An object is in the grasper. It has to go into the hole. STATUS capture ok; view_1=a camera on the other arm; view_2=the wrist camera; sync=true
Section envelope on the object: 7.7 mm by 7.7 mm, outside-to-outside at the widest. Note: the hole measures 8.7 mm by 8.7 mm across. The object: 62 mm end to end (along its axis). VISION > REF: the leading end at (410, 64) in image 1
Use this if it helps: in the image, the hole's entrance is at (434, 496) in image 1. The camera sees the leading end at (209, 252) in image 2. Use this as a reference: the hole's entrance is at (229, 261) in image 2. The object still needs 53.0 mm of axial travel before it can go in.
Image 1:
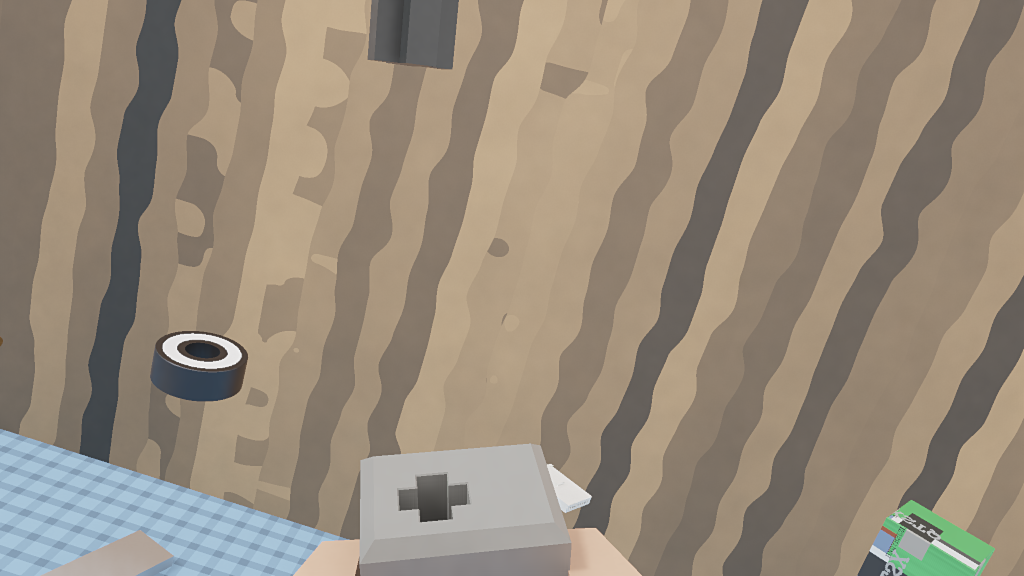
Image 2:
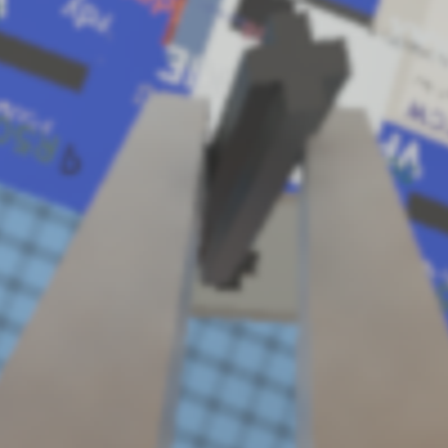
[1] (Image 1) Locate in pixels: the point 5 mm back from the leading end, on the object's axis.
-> (414, 10)
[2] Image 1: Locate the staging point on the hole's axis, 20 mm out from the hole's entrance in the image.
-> (430, 357)
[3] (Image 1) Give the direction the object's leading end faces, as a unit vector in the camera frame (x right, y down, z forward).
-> [-0.11, 0.97, 0.22]
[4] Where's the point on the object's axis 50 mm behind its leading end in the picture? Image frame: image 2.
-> (274, 112)
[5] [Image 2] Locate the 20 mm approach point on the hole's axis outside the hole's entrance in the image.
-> (226, 256)
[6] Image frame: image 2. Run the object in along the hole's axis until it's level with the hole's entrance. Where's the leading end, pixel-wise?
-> (221, 266)
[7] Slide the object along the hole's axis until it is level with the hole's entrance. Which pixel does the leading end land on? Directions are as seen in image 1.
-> (424, 501)
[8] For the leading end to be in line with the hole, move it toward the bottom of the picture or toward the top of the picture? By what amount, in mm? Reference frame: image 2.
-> Up, 0.7 mm
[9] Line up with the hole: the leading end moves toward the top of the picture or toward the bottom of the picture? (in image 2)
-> Up
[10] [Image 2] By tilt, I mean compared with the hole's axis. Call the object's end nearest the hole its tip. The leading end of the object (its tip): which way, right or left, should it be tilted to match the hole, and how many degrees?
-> Right, 8°
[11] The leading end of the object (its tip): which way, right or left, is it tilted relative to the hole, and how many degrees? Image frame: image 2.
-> Left, 8°
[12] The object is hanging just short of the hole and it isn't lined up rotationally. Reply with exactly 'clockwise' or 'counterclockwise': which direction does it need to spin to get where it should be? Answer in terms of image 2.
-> clockwise
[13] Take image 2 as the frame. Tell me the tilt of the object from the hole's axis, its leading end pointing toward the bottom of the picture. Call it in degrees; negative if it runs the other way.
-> 11
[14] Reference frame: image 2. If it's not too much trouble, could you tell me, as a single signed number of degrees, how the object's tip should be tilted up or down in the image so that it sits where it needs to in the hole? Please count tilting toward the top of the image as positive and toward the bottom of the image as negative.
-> +11°
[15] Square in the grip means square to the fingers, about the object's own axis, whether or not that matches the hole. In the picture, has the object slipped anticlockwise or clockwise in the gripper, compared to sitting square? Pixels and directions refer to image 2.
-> anticlockwise
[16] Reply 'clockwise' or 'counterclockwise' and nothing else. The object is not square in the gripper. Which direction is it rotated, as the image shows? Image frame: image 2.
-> counterclockwise
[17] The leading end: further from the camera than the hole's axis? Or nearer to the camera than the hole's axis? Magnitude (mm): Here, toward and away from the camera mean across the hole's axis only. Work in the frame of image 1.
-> Nearer, 0.9 mm
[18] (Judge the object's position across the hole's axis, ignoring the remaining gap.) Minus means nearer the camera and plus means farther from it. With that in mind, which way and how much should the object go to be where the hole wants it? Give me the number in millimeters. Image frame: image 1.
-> +0.9 mm
